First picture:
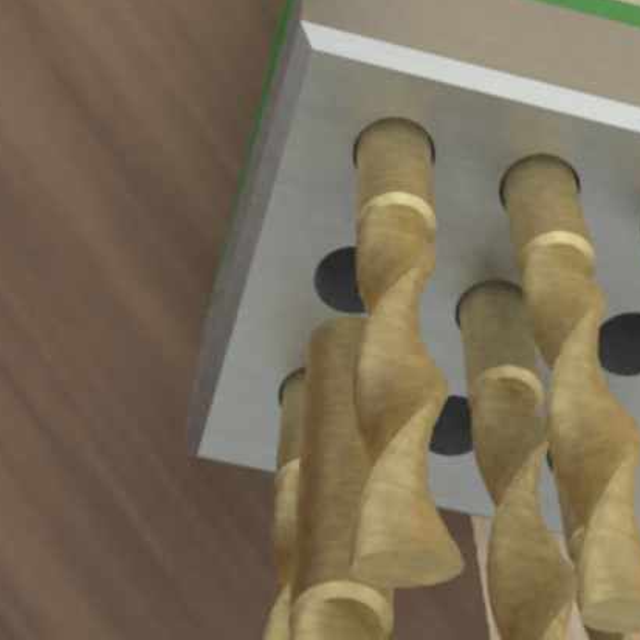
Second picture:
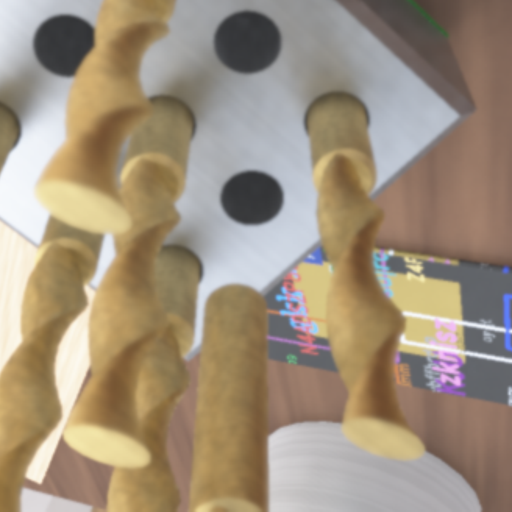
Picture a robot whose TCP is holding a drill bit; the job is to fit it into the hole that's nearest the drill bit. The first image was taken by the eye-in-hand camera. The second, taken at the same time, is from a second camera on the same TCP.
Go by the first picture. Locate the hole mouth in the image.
(353, 280)

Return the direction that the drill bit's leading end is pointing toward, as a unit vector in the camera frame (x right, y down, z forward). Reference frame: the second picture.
[-0.02, -0.42, 0.91]

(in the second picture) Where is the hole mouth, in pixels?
(252, 198)

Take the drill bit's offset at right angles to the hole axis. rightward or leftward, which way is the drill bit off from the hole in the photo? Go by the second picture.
leftward

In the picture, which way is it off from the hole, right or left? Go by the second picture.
left

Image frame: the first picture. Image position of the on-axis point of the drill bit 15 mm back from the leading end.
(344, 478)

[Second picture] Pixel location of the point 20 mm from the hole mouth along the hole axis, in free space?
(251, 311)

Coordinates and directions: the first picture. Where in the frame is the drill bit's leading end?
(348, 344)

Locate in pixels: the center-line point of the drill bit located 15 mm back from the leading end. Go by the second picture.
(232, 414)

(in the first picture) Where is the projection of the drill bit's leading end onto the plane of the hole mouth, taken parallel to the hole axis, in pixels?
(350, 244)

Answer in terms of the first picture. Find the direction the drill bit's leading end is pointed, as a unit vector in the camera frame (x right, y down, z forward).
[-0.03, -0.41, 0.91]

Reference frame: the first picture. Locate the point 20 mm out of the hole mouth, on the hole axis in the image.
(350, 430)

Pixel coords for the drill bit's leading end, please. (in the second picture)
(235, 305)

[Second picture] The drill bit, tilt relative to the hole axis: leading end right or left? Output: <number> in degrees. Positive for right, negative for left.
0

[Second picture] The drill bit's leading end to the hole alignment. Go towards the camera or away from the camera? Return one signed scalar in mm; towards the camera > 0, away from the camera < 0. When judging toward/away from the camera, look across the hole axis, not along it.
3

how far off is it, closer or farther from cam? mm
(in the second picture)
farther, 3 mm

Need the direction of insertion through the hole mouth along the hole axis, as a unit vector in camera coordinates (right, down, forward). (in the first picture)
[-0.03, -0.42, 0.91]

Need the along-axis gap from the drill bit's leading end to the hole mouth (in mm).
15

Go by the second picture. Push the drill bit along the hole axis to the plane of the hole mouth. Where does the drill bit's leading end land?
(238, 225)
